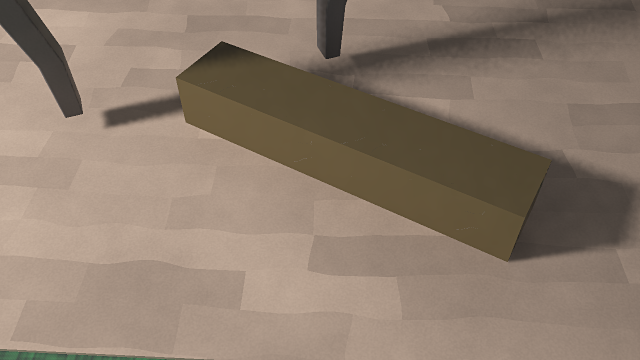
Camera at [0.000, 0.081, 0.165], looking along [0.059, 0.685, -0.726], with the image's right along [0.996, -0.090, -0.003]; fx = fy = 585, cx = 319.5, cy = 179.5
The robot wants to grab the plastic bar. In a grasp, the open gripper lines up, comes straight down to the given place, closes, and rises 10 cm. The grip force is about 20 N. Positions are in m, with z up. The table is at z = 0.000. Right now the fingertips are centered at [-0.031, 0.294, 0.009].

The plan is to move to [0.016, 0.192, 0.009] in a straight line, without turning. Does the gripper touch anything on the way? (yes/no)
yes
